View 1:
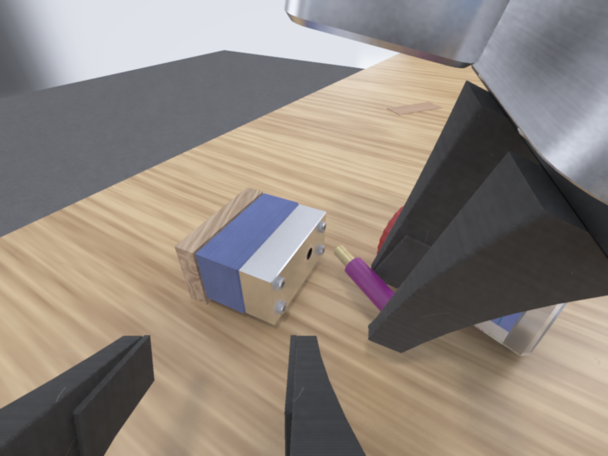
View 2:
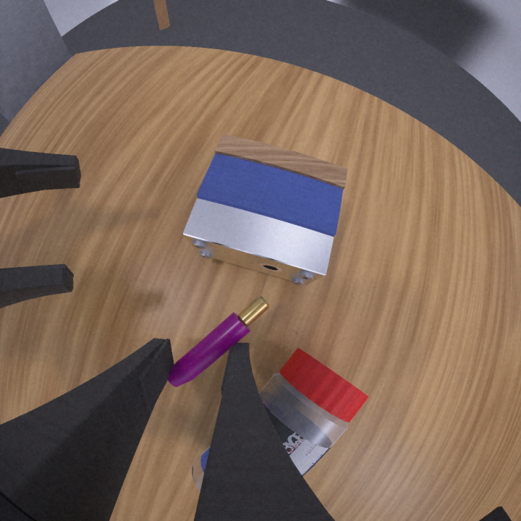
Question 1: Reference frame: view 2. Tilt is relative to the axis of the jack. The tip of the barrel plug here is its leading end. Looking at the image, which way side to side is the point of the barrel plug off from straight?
Right
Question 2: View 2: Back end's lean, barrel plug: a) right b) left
b
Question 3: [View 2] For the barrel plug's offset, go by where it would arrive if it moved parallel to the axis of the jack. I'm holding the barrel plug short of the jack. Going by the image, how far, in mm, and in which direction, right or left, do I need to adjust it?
2 mm, left
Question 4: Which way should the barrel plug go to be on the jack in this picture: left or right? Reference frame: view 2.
left
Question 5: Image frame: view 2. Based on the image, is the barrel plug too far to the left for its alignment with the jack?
No
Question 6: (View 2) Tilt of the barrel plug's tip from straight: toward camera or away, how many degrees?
Toward, 3.8°
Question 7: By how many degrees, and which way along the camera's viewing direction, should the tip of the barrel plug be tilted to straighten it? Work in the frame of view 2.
3.8° away from the camera
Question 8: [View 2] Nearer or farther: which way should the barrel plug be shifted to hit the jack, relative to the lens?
Farther
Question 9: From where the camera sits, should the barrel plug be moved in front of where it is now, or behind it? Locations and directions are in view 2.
behind
